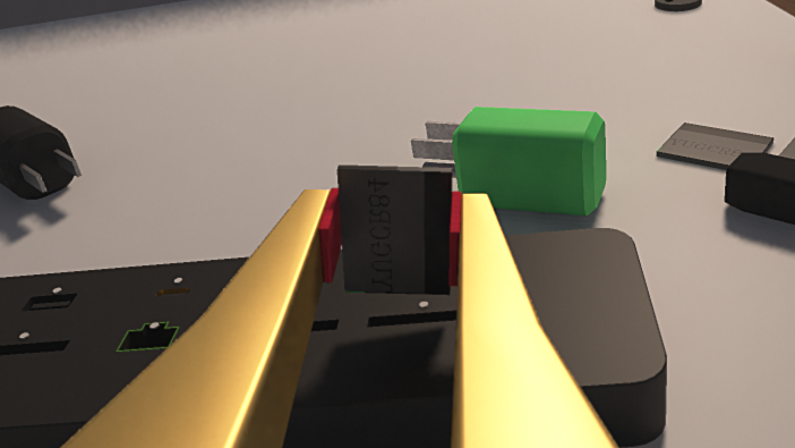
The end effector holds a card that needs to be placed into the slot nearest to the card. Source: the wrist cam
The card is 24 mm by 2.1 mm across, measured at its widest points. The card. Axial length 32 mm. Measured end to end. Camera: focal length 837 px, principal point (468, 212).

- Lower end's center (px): (397, 291)
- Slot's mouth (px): (422, 317)
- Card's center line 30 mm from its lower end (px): (395, 176)
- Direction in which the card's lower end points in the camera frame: [-0.02, 0.85, 0.52]
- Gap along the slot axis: 7 mm
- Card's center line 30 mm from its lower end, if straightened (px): (376, 176)
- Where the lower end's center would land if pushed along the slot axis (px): (402, 315)
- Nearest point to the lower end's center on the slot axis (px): (418, 293)

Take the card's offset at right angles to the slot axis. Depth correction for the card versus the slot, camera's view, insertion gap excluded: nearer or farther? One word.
nearer

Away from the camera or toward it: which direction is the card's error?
Away from the camera.

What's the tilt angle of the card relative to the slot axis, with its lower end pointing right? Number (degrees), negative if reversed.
-7

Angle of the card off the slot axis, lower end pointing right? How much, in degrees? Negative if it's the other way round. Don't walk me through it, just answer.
-7

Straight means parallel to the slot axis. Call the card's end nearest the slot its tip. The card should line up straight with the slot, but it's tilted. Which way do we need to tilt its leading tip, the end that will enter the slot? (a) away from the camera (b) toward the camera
b

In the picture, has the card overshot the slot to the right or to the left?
It has overshot to the left.

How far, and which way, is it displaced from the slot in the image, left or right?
5 mm left
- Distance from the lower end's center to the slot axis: 5 mm
